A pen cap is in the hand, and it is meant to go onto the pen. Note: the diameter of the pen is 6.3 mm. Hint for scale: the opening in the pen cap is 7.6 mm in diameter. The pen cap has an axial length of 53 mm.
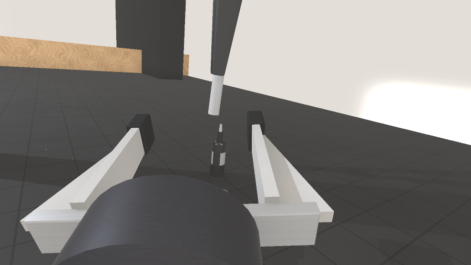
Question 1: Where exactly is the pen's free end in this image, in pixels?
[221, 124]
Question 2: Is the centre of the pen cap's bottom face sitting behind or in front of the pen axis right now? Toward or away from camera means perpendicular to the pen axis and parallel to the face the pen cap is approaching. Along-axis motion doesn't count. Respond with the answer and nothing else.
behind
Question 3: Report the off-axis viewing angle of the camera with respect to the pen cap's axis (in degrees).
80
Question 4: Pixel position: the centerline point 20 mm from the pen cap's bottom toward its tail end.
[215, 95]
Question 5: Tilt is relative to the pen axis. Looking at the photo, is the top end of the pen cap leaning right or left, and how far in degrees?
Right, 3°
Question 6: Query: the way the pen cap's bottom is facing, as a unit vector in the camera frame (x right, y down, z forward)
[-0.15, 0.96, 0.23]
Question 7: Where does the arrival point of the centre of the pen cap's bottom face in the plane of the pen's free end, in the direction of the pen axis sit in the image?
[213, 115]
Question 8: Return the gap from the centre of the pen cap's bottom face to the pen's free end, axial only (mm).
1
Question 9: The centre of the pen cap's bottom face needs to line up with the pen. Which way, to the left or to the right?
right
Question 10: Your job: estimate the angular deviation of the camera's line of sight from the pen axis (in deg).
76
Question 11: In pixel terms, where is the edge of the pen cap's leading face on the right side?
[218, 115]
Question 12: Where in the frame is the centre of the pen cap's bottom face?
[213, 114]
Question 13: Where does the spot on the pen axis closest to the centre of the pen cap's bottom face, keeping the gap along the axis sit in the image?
[221, 122]
